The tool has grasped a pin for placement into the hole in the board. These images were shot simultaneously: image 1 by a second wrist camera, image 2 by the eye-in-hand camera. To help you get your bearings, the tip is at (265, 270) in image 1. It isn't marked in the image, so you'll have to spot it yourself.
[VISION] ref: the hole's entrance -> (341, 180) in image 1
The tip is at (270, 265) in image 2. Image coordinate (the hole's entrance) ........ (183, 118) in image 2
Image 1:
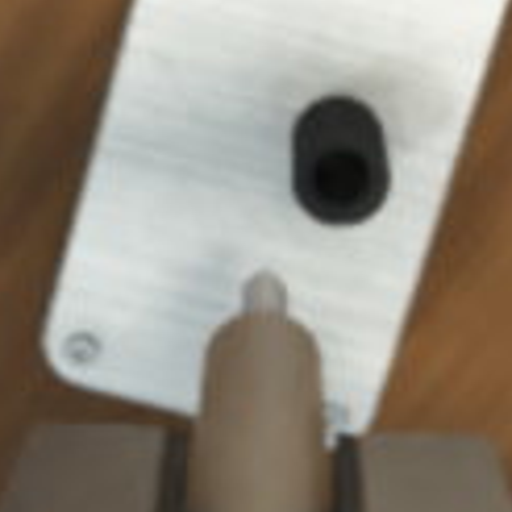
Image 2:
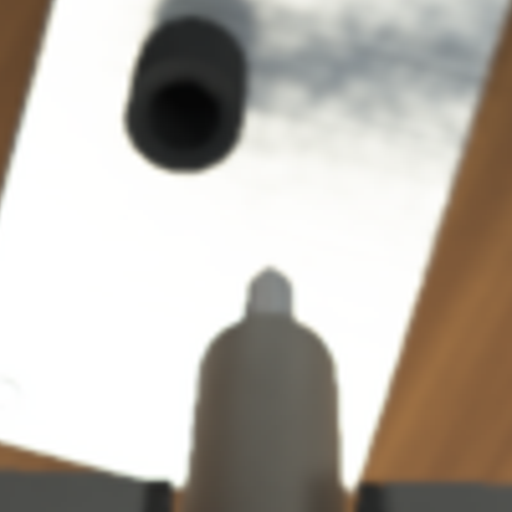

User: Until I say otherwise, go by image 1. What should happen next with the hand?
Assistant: Shift the pin 9 mm right and 2 mm away from the camera. Then guide it straight in.
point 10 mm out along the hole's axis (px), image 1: (343, 206)
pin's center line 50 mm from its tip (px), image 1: (259, 492)
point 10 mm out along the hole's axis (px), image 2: (178, 148)
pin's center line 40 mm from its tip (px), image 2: (265, 468)
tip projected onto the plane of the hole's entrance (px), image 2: (273, 137)
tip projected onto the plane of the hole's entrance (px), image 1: (268, 164)
